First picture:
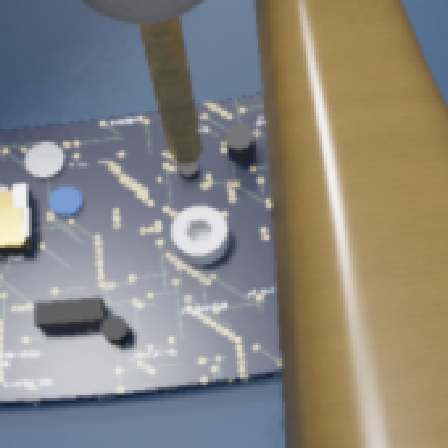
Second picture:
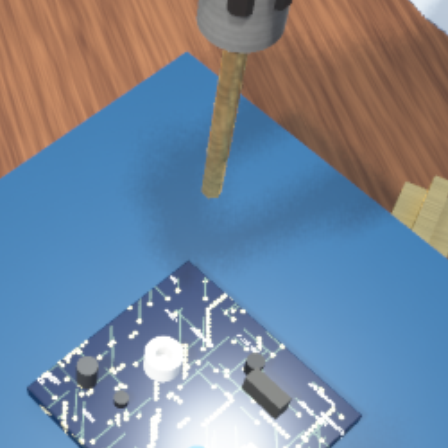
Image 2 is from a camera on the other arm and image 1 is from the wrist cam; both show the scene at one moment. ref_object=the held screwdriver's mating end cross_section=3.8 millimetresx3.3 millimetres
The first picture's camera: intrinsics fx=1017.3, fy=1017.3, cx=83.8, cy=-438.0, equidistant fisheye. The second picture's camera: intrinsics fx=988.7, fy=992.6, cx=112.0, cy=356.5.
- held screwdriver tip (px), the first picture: (186, 152)
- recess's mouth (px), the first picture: (198, 230)
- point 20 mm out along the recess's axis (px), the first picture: (186, 185)
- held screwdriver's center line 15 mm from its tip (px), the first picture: (174, 93)
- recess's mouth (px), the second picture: (164, 353)
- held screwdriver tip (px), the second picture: (211, 191)
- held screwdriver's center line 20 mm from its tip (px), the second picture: (224, 113)
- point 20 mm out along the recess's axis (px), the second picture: (172, 306)
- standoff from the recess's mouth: 49.0 mm
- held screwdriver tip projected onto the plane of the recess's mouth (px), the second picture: (183, 327)
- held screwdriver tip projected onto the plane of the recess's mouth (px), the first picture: (217, 272)
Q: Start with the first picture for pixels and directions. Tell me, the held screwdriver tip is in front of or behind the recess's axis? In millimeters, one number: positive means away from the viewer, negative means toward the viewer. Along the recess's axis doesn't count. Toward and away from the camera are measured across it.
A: -8.0
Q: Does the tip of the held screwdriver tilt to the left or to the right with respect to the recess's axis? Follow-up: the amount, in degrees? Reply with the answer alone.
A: 1° left
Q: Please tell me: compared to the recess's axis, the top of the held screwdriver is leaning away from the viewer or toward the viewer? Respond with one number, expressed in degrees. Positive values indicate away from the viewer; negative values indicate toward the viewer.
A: 0
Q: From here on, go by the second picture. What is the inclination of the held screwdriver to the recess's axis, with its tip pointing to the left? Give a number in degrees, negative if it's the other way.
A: -1
